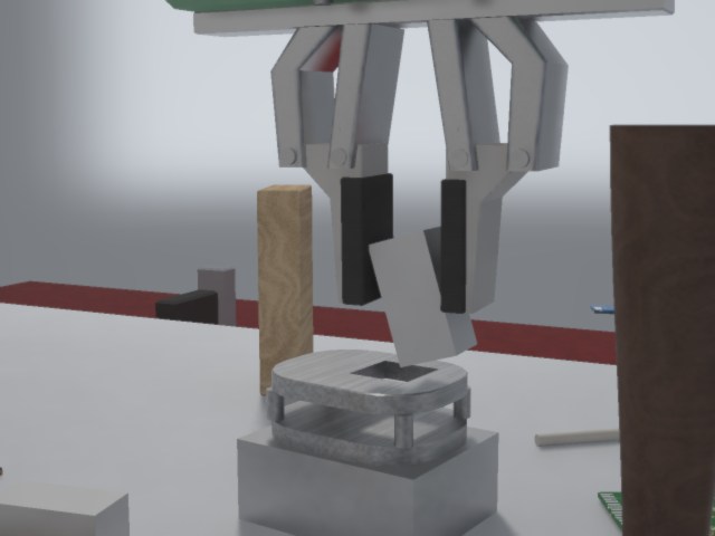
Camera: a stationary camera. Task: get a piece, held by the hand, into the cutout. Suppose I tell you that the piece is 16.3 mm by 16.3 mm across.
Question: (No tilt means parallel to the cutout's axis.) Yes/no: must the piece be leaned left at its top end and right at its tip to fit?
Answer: no
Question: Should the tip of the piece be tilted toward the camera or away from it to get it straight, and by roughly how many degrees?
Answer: Away from the camera, 7°
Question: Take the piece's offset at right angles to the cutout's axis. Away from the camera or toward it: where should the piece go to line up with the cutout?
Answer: Away from it
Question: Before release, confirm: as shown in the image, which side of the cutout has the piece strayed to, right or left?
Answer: Right
